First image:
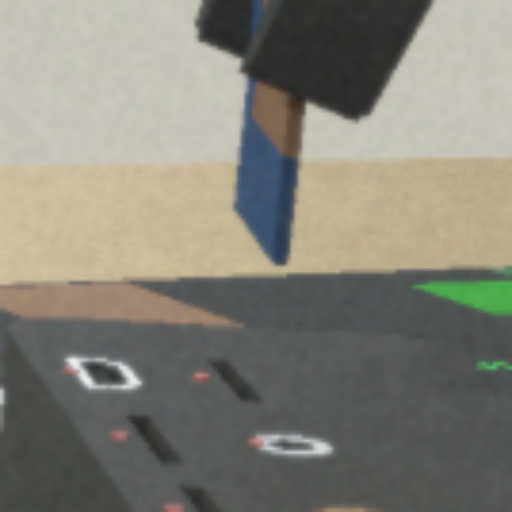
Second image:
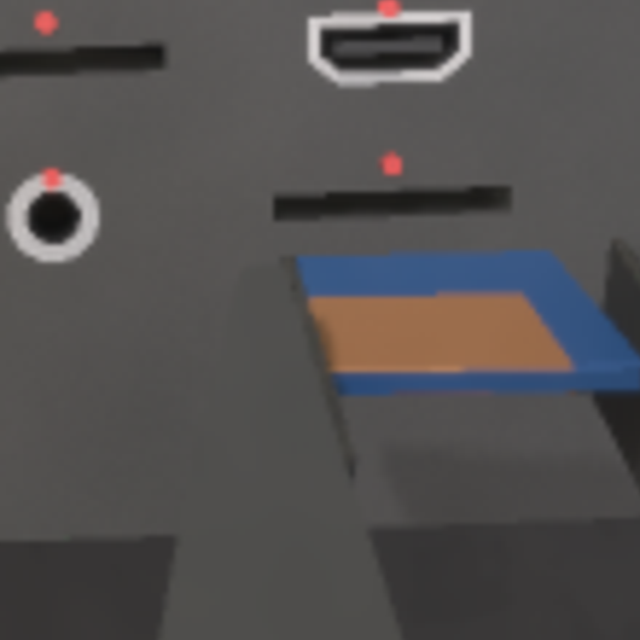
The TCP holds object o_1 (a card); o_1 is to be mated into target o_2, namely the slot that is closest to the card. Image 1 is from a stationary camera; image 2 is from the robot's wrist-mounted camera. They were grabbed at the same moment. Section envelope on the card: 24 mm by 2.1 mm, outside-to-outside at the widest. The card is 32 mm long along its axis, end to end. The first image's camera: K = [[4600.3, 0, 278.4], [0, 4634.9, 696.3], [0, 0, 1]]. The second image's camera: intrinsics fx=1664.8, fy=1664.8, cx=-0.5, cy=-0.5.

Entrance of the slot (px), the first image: [234, 380]
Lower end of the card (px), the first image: [260, 237]
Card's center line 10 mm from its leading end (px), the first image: [268, 157]
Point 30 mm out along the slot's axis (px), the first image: [256, 140]
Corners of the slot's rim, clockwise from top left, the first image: [205, 358], [226, 359], [264, 402], [242, 401]
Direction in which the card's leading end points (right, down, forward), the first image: [-0.11, 0.93, 0.36]
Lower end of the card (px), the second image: [417, 264]
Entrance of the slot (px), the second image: [392, 203]
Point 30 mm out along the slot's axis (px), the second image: [471, 287]
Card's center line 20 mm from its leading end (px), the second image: [452, 331]
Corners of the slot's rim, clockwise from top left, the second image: [273, 195], [510, 185], [510, 211], [273, 221]
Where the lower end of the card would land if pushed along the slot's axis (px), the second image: [374, 215]
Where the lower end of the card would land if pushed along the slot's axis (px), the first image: [246, 384]
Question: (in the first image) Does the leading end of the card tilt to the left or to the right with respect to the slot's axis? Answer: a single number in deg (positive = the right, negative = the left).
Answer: -1
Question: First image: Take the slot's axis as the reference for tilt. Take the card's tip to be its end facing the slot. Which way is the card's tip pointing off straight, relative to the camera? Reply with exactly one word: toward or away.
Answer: away
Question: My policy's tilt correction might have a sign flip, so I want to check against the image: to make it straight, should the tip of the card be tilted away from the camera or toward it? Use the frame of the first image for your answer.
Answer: The tip should be tilted toward the camera.
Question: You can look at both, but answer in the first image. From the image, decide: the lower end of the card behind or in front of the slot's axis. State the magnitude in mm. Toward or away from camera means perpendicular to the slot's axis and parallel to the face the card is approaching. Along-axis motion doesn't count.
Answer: 2 mm in front
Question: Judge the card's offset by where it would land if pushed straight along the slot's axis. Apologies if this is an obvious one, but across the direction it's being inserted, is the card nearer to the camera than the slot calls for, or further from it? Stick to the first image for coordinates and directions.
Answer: nearer
